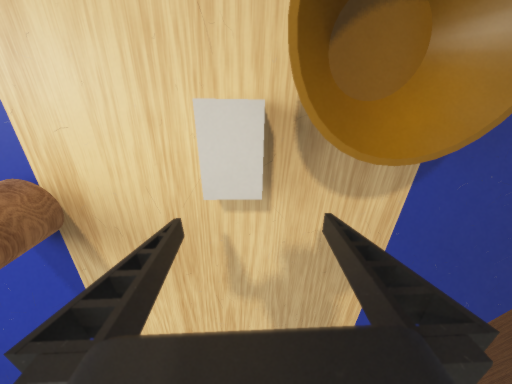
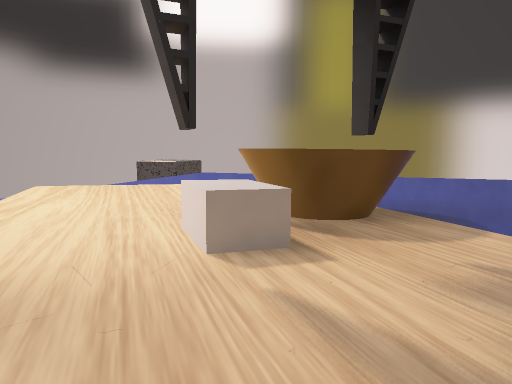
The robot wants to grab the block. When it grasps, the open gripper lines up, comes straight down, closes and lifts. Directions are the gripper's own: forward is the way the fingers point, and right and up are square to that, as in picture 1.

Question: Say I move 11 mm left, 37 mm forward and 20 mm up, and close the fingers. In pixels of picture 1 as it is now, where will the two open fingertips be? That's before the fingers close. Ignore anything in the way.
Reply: (177, 168) and (289, 165)

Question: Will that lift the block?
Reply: Yes.

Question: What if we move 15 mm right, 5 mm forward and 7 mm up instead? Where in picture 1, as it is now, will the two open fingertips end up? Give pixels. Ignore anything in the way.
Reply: (211, 210) and (349, 206)

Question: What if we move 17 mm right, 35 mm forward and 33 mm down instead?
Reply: (228, 236) and (324, 232)
